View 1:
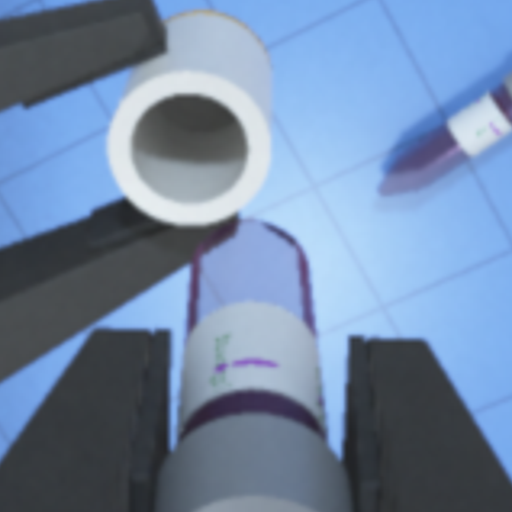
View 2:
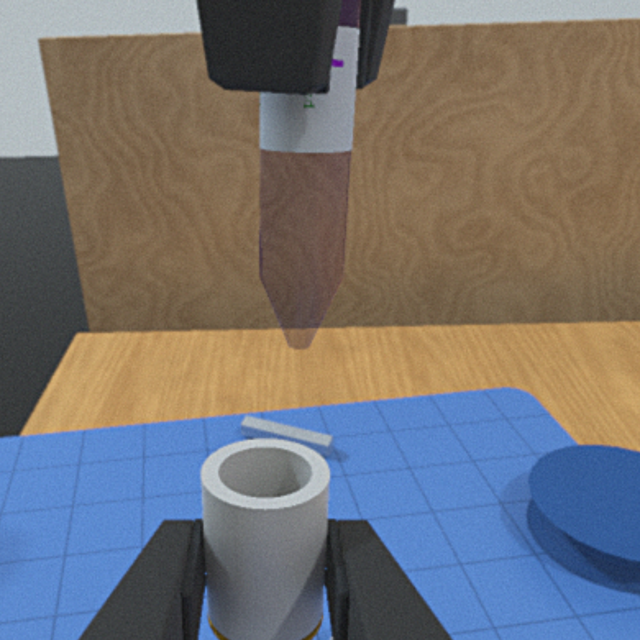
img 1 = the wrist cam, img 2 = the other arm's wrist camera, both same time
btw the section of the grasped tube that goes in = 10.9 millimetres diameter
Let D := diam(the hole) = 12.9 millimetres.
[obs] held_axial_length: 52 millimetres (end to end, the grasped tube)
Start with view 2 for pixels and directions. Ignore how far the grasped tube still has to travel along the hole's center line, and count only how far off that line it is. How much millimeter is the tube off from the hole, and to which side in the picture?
4 mm to the right

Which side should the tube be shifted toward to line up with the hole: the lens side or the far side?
the lens side

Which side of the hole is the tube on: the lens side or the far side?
the far side

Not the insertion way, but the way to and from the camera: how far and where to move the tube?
6 mm closer to the camera
